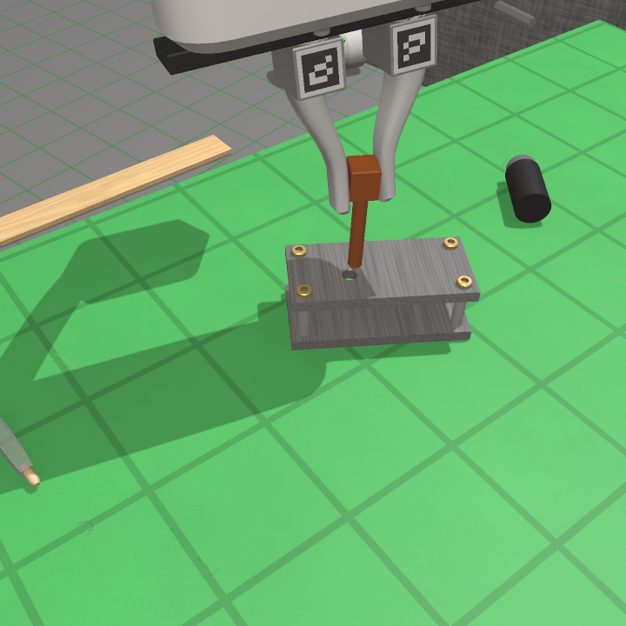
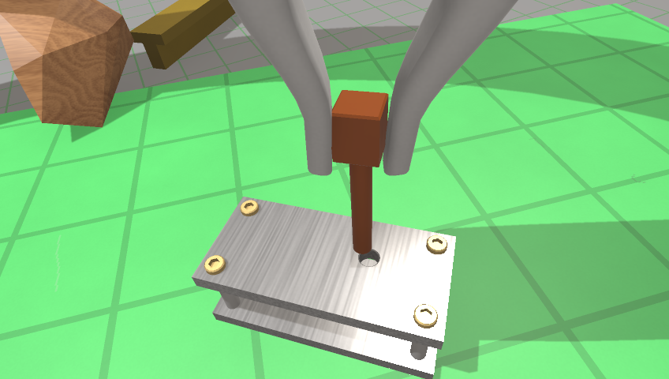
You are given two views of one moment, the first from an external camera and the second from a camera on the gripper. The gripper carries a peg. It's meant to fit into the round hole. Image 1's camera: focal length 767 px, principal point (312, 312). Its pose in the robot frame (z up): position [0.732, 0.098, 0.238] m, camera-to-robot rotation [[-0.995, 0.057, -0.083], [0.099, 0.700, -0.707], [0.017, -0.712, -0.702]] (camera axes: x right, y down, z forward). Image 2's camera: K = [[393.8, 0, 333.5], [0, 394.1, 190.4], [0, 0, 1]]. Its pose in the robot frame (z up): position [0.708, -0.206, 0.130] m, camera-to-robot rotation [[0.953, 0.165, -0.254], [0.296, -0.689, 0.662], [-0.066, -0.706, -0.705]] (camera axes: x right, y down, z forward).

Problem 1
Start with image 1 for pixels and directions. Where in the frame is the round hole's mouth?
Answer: (349, 274)
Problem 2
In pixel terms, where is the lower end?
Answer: (354, 264)
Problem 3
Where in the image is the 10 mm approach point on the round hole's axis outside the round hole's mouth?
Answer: (350, 255)
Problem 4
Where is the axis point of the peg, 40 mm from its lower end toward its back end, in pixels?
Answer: (361, 185)
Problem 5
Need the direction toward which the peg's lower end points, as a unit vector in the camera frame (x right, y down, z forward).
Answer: [-0.03, 0.69, 0.73]
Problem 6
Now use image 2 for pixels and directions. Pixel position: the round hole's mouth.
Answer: (369, 257)
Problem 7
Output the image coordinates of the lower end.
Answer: (362, 248)
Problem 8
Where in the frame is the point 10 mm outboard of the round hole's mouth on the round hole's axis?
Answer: (368, 237)
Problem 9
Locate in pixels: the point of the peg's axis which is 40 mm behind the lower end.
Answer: (360, 140)
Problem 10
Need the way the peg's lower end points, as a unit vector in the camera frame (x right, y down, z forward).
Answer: [0.06, 0.73, 0.68]
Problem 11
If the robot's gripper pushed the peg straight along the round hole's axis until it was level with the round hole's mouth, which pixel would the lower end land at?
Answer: (362, 257)
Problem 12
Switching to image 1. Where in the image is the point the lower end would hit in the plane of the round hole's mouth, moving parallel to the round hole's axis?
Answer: (353, 273)
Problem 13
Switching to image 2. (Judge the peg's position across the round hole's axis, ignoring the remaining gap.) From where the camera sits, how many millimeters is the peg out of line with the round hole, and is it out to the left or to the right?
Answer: 2.0 mm, to the left
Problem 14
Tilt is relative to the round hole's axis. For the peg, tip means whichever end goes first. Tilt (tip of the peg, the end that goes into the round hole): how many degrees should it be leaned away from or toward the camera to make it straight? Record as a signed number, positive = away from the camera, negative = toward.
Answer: 2°
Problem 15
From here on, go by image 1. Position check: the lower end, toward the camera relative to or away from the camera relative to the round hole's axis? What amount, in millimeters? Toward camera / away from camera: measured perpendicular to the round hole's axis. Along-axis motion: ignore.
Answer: away, 0.8 mm
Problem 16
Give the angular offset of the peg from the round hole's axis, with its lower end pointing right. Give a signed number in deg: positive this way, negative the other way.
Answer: -1
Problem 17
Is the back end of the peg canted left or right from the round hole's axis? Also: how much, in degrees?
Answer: right, 1°
